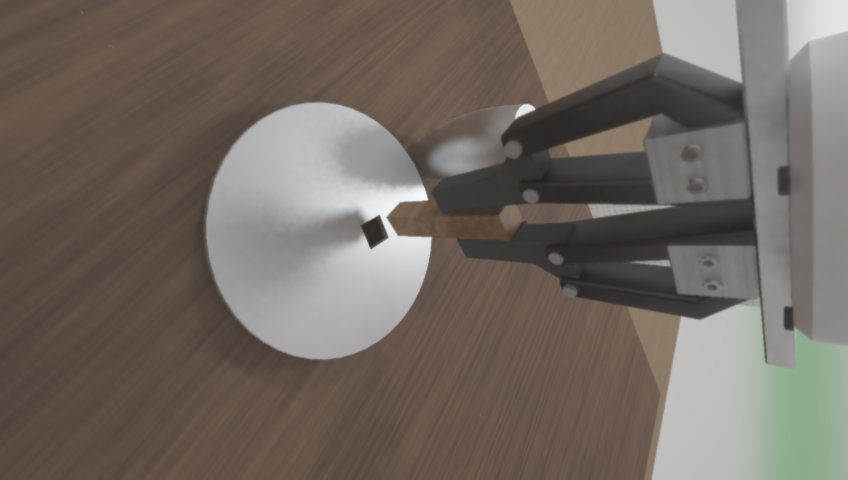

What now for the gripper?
Roll the grasped piece 15° clockwise, as seen from its back end. Shift the grasped piece 5 mm down in the image and 4 mm towards the camera. Then slide it straight in.

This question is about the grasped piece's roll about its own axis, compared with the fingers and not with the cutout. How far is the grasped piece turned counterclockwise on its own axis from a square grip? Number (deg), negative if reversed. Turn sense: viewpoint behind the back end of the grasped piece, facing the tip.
2
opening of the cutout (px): (375, 231)
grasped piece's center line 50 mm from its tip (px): (495, 218)
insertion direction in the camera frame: [-0.71, 0.00, 0.70]
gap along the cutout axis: 12 mm
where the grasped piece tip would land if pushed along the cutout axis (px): (381, 219)
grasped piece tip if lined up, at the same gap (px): (392, 231)
